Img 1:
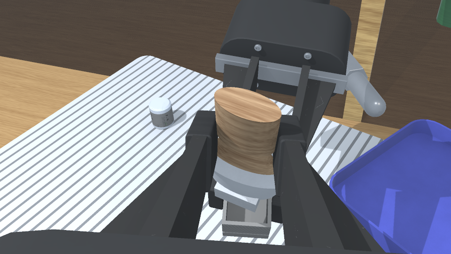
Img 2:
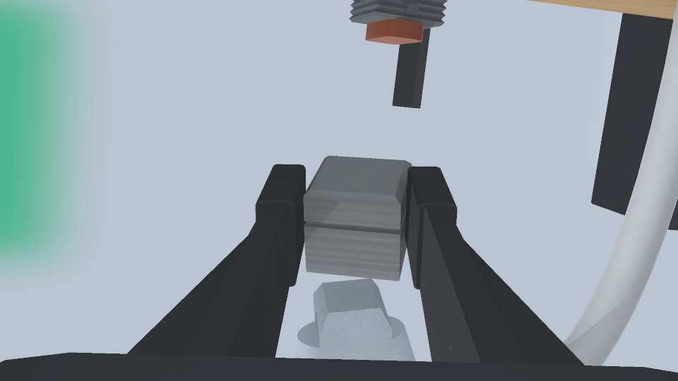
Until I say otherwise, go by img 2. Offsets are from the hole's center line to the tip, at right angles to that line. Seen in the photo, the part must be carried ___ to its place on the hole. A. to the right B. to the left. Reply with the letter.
A
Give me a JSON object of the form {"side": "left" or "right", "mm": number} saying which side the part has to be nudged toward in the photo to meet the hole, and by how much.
{"side": "right", "mm": 3.0}
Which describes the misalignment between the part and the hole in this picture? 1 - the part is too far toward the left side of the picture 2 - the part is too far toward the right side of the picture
1
